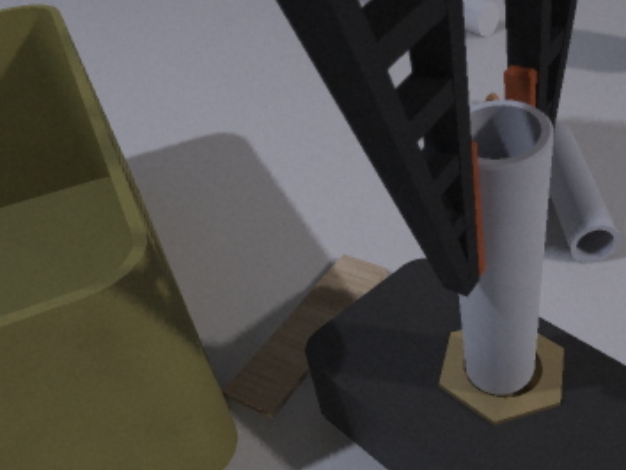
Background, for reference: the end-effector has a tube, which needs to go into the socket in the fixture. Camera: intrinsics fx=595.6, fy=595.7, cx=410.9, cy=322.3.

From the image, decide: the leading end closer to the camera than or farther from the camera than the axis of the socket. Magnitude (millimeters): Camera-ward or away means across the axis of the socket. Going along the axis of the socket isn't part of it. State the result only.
closer, 2 mm

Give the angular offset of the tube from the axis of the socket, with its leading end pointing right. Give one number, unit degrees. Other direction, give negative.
+4

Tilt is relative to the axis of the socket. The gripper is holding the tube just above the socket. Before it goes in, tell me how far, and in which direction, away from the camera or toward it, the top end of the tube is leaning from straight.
8 degrees, toward the camera

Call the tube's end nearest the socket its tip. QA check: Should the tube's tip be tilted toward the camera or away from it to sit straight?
The tip should be tilted 8° toward the camera.

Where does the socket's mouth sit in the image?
(502, 365)

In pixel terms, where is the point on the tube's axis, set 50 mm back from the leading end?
(498, 201)

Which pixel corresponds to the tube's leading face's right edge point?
(534, 367)

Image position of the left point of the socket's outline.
(463, 360)

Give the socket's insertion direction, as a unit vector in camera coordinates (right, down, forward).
[0.04, 0.68, 0.74]

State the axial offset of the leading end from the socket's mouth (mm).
2 mm

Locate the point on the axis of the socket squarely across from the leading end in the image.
(503, 359)

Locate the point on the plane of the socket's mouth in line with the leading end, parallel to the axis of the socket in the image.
(499, 370)
